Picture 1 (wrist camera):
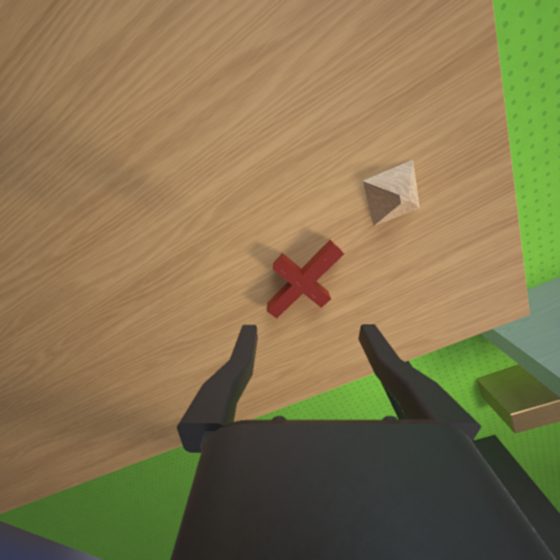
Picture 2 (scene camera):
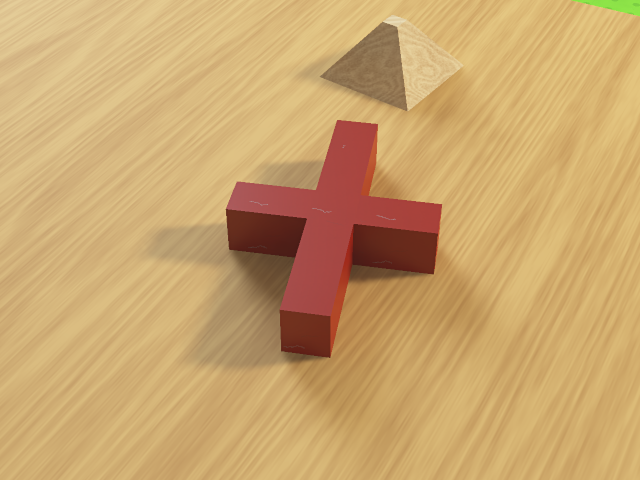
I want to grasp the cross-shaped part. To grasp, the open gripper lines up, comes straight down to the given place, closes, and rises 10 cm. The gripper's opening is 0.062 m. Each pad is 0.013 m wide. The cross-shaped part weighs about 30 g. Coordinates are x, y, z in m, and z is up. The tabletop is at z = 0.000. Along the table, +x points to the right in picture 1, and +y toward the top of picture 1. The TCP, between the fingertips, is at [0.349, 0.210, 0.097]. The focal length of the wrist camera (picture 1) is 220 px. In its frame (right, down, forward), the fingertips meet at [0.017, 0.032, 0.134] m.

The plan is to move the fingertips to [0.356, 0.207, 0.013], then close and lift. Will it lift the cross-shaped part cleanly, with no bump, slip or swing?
Yes
